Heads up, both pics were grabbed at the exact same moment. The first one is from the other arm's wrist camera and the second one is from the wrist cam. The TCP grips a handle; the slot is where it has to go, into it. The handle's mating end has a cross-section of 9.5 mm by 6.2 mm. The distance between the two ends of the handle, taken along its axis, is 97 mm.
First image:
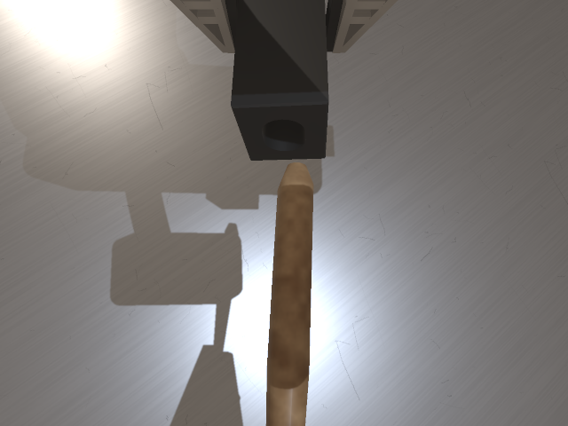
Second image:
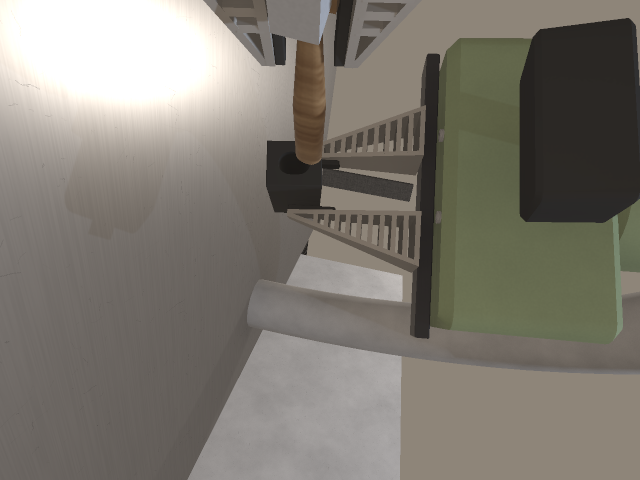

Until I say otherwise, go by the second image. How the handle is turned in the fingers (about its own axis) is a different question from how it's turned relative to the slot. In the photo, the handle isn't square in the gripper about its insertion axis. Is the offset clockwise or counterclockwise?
Clockwise
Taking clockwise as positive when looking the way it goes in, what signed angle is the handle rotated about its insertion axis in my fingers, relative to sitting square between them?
15°
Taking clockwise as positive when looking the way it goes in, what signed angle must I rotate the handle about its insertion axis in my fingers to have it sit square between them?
-15°
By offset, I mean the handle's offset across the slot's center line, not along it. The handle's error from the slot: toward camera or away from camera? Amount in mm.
Toward camera, 3.3 mm.
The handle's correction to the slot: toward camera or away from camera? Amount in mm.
Away from camera, 3.3 mm.
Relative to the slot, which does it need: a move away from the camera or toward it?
away
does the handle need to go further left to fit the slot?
yes
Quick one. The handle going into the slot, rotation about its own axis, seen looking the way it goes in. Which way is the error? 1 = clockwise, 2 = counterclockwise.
1
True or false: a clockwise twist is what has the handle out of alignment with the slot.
True
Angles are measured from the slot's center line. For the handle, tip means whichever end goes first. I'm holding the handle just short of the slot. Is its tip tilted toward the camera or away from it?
Toward the camera.
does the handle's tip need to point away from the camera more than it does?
yes
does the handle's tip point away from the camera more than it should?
no
